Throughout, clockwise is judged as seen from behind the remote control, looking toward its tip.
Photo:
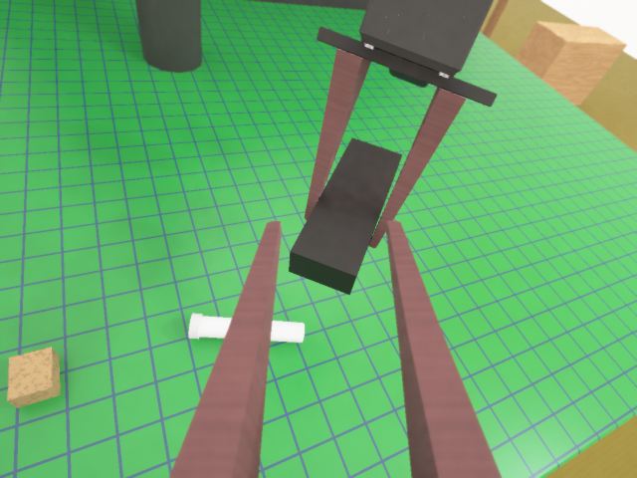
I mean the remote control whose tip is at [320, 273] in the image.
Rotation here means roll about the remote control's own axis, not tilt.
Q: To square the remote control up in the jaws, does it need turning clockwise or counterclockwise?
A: Counterclockwise
